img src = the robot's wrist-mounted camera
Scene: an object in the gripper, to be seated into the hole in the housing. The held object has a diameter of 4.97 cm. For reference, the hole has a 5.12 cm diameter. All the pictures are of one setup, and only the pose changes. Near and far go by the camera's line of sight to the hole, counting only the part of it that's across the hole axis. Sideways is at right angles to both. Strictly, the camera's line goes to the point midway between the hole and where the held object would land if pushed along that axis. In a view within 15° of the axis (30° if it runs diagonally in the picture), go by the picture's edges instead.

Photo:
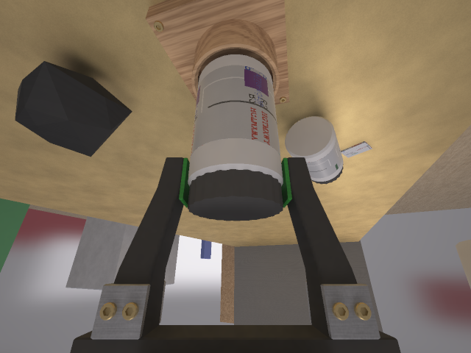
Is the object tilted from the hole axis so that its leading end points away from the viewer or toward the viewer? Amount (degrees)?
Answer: 0°
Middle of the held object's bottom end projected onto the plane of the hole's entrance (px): (235, 87)
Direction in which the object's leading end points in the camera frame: [0.00, -0.91, 0.41]

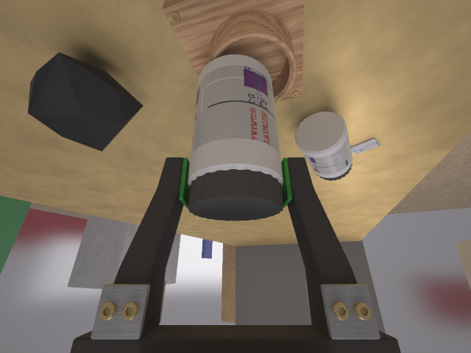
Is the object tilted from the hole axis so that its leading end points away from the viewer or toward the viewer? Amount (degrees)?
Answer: 0°
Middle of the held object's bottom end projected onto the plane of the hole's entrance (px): (234, 83)
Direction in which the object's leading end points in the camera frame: [-0.01, -0.91, 0.41]

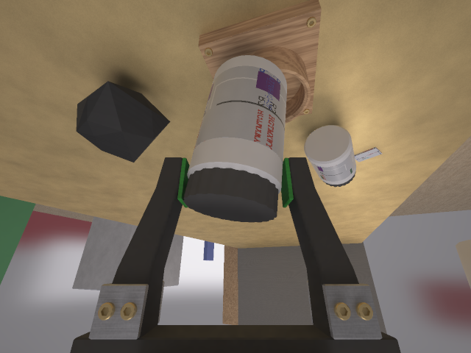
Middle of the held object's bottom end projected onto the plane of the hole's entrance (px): (249, 82)
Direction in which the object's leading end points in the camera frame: [0.15, -0.90, 0.41]

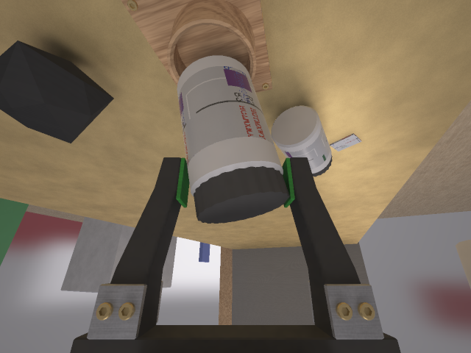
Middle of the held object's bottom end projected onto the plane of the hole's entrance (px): (215, 77)
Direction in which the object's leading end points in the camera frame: [-0.21, -0.89, 0.40]

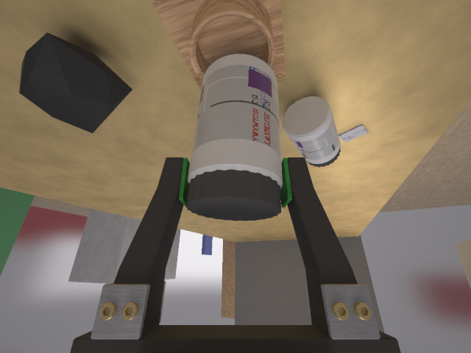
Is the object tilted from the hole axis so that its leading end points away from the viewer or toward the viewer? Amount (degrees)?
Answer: 0°
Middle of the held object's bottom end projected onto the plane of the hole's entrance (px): (239, 65)
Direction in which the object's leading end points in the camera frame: [0.05, -0.91, 0.41]

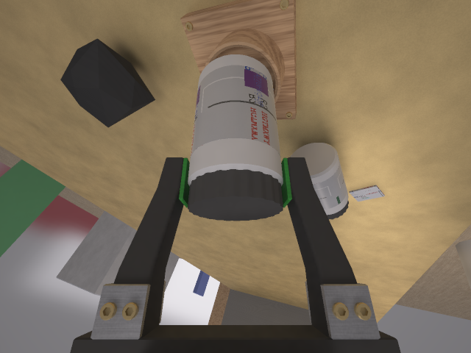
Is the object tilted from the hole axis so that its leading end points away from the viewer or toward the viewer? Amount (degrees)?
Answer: 5° toward
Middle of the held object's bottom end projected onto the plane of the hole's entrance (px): (240, 76)
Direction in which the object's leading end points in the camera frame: [0.00, -0.91, 0.41]
